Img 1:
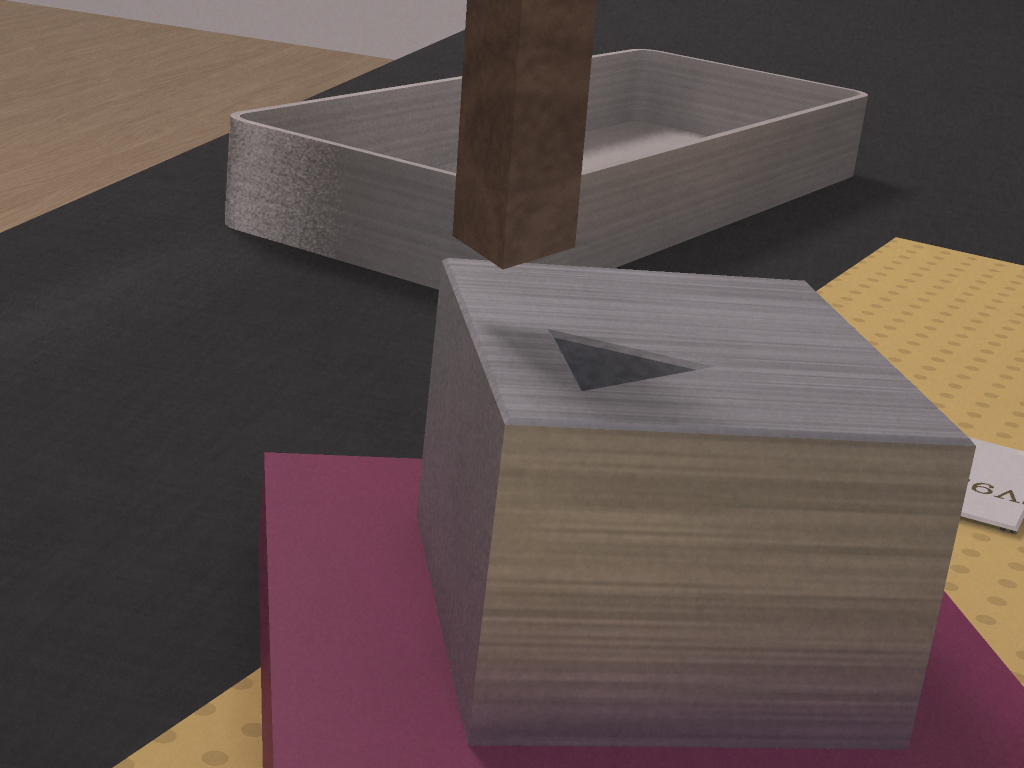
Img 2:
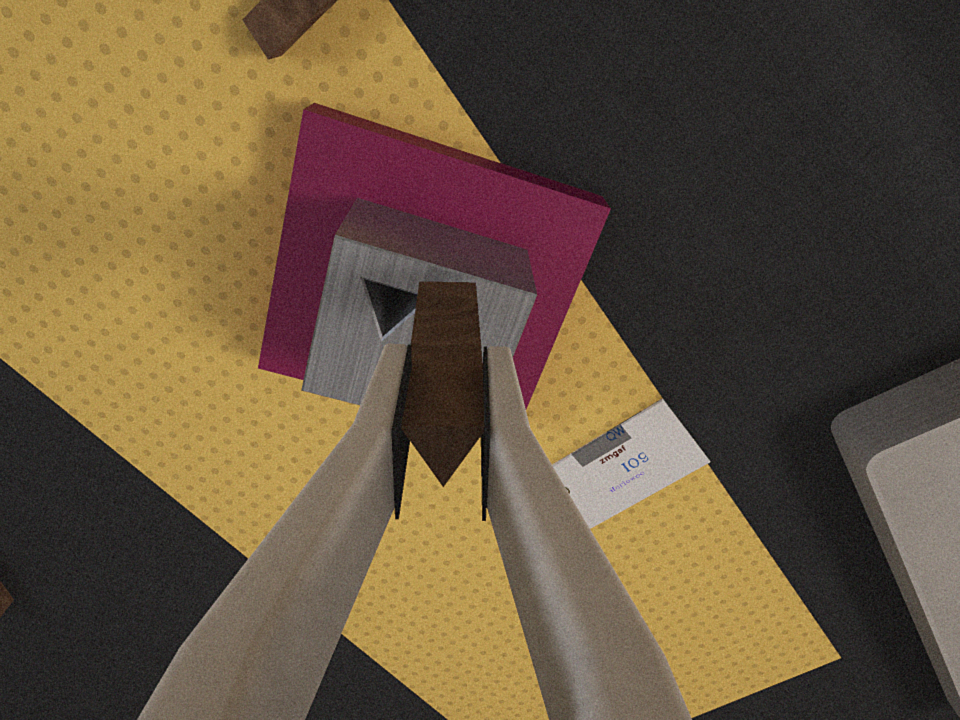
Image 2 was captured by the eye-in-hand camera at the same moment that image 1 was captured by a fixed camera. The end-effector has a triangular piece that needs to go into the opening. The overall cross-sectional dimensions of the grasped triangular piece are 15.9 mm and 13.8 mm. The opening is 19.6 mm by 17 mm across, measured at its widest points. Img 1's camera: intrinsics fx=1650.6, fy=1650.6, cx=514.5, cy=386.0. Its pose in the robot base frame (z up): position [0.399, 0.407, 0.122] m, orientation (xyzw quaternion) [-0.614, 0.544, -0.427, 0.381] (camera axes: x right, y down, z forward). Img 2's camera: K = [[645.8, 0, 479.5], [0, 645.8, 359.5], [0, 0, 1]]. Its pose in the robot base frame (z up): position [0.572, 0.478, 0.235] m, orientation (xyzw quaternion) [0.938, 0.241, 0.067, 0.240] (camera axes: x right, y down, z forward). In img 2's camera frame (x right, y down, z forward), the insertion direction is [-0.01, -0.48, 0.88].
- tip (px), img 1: (510, 250)
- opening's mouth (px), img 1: (614, 361)
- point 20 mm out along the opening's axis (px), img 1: (636, 200)
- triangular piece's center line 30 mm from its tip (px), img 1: (528, 8)
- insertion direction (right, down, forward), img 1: [-0.11, 0.93, 0.34]
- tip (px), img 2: (447, 297)
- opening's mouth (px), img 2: (391, 305)
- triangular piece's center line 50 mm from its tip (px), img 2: (445, 383)
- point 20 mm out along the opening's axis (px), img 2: (383, 335)
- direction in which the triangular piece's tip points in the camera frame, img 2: [-0.03, -0.46, 0.89]
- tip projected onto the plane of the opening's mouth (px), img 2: (448, 285)
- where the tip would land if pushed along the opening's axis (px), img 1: (502, 317)
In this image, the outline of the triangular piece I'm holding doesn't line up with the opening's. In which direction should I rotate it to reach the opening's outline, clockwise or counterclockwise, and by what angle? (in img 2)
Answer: Clockwise, 16°.
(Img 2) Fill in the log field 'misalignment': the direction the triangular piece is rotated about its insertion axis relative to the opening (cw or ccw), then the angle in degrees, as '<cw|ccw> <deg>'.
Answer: ccw 16
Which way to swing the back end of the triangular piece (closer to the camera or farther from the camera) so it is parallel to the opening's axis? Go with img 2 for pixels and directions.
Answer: farther
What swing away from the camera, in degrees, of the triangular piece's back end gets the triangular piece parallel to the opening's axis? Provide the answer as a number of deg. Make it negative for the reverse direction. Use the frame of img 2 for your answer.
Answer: 2
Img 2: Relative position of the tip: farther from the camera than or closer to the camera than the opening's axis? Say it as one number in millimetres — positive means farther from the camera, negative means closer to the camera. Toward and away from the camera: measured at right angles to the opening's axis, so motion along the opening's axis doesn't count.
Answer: -10.1
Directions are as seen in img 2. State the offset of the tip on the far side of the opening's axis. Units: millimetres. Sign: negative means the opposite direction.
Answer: -10.1
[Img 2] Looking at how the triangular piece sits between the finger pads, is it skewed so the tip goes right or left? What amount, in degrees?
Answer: left, 1°
